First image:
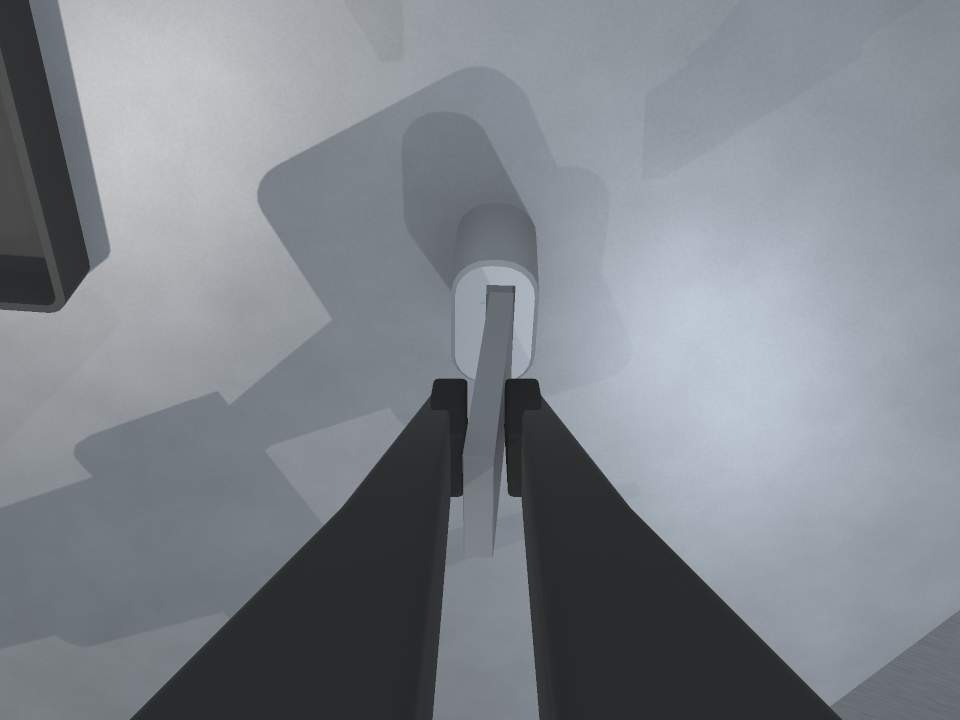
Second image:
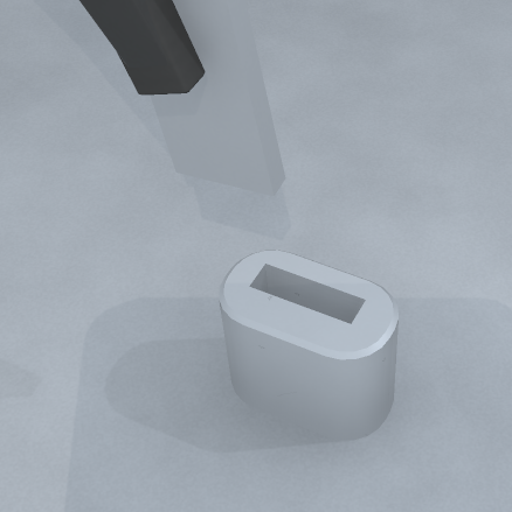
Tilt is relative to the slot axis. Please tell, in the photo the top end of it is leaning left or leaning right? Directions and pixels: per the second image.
left

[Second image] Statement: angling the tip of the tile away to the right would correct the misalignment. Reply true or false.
false

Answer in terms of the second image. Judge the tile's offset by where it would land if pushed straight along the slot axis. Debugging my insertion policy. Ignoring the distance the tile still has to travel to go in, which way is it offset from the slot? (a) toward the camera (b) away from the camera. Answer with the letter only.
b

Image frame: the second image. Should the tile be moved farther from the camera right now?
No

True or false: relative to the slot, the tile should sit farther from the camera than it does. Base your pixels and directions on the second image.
False

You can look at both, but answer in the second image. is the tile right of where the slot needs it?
no

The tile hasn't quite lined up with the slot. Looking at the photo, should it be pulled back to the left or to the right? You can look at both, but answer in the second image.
It should be pulled back to the right.

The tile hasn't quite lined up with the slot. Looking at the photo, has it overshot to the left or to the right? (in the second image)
It has overshot to the left.
